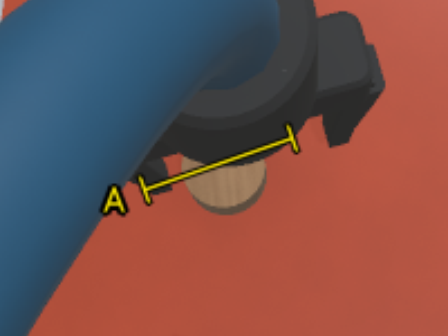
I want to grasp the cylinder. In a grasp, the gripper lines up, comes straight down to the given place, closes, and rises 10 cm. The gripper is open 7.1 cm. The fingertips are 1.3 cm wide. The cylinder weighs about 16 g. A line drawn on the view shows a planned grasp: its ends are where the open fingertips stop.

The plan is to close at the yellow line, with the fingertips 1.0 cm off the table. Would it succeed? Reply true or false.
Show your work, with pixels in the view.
Open fingertips: [144, 189] and [292, 138]
Way in: clear.
The fingers overlap it by 1.4 cm from their tips.
Width at the pads: 3.6 cm
Once gripped, the pads press on it head-on.
Weight: about 16 g
Center of mass: [225, 170], 0.4 cm horizontally from the middle of where it's gripped
The pads can hold that.
Answer: true
